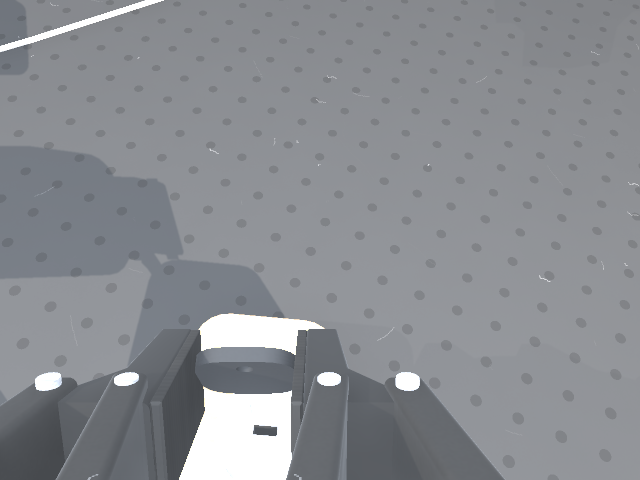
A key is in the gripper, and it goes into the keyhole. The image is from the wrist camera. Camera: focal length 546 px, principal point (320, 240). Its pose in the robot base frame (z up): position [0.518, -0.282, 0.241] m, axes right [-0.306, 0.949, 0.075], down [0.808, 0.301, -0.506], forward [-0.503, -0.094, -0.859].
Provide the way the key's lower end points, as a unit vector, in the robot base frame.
[0.01, 0.08, -1.00]
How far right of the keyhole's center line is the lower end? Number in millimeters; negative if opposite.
-0.9
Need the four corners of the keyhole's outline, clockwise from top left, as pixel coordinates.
(253, 424), (277, 426), (276, 436), (252, 434)
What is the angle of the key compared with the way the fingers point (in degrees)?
46
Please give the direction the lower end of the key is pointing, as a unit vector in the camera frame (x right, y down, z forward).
[0.00, 0.54, 0.84]
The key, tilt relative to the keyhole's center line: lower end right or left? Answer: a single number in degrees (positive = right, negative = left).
4
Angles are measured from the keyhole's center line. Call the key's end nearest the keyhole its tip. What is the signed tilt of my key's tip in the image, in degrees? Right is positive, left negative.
4°
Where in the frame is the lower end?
(262, 413)
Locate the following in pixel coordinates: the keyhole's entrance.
(265, 430)
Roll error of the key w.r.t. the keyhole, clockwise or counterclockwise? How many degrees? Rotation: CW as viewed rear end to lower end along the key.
4° counterclockwise
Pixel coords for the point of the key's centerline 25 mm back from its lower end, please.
(254, 388)
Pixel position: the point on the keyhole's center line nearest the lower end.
(264, 425)
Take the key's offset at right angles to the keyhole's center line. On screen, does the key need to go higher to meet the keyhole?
No
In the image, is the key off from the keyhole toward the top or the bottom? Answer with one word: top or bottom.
top
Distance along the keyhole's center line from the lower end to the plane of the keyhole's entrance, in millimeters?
Hard to tell when looking along the axis: roughly 0 to 13 mm. A look from the side would help.
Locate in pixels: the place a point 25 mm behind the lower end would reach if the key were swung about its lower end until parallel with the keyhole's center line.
(261, 392)
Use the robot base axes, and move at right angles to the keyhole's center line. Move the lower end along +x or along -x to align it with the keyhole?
+x
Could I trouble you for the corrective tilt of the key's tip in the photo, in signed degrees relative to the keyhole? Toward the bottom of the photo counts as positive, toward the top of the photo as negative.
-2°
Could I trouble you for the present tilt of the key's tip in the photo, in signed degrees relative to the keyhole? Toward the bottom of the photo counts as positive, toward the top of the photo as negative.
+2°
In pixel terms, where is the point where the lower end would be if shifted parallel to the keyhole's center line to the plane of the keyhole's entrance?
(262, 419)
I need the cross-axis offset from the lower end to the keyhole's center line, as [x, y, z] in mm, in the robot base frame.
[3.0, 1.9, 0.0]
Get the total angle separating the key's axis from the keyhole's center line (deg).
5
